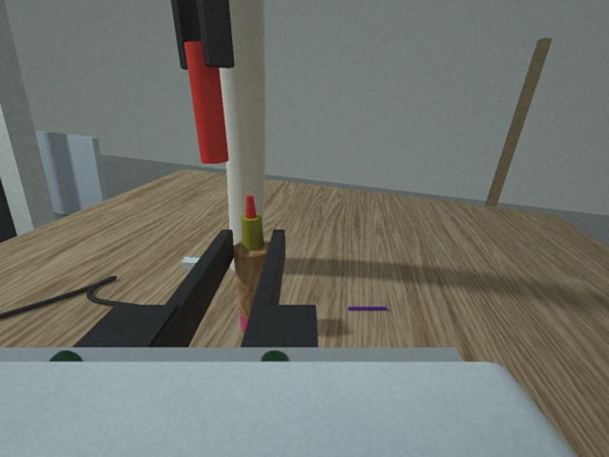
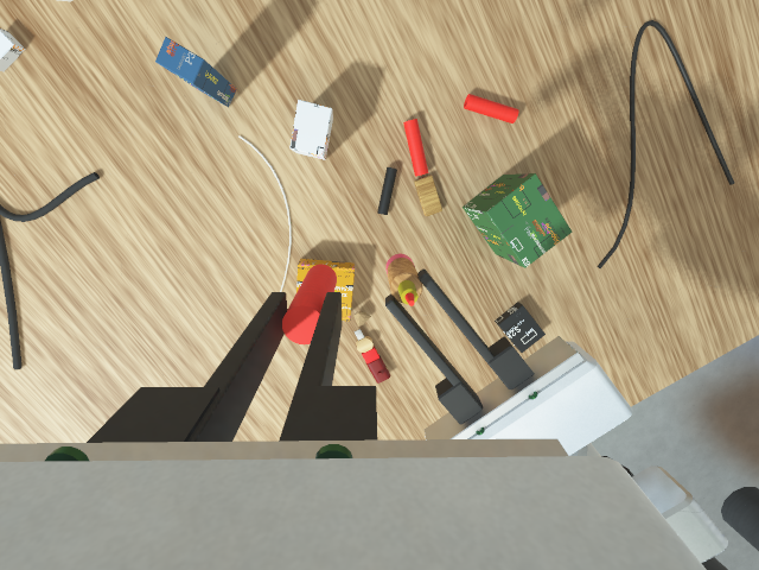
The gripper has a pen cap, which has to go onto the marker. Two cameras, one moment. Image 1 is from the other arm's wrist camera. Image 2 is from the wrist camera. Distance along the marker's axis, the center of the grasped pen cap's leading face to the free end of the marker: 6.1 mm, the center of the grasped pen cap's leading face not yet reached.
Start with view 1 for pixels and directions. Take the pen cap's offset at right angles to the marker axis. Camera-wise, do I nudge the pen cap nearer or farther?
nearer
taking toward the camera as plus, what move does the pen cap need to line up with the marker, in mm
+42 mm
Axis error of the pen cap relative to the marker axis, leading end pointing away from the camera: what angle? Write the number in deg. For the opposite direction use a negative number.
-1
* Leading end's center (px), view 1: (215, 161)
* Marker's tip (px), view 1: (249, 196)
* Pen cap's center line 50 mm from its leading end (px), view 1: (201, 46)
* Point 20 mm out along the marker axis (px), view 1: (246, 144)
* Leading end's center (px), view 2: (321, 278)
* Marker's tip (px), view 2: (411, 303)
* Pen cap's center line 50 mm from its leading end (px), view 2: (303, 324)
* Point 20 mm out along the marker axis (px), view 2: (417, 320)
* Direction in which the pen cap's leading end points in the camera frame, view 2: [-0.02, -0.31, 0.95]
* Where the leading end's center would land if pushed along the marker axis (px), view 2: (323, 274)
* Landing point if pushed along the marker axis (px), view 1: (216, 173)
